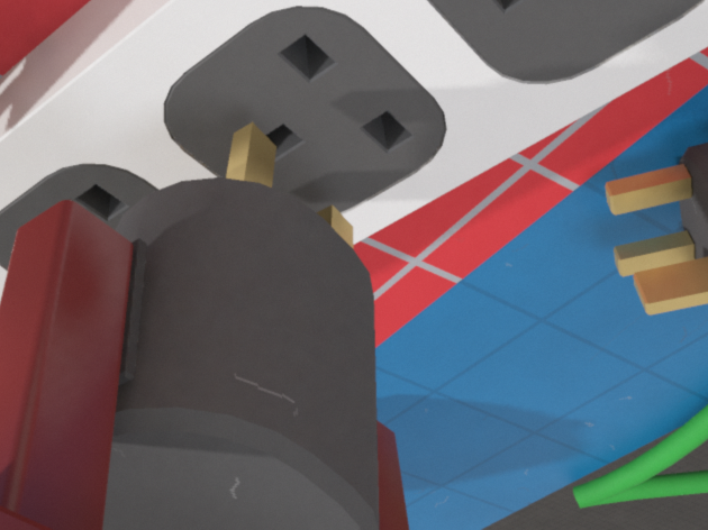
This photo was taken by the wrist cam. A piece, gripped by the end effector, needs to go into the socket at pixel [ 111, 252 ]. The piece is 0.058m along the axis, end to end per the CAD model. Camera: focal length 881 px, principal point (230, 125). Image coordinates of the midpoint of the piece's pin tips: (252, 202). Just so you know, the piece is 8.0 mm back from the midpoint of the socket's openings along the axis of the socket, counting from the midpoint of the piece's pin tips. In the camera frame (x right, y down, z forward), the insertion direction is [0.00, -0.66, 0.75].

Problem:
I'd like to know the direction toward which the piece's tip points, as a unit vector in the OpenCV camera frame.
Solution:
[0.11, -0.62, 0.78]

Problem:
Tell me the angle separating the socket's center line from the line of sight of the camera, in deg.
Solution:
50°

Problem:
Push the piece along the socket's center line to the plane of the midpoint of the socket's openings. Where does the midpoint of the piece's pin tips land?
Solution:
(251, 170)

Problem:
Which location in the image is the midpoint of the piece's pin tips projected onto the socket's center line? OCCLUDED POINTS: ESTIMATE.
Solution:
(107, 284)

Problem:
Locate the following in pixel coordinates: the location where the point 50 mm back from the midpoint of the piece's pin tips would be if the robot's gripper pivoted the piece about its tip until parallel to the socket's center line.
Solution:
(259, 475)

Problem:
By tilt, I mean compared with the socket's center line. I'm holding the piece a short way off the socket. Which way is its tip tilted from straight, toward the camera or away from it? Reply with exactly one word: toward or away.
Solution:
away

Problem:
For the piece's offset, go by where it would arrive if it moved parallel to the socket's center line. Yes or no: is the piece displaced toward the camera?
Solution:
Yes

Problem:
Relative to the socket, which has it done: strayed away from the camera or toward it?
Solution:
toward

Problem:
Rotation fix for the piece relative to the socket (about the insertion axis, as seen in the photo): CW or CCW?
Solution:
CCW
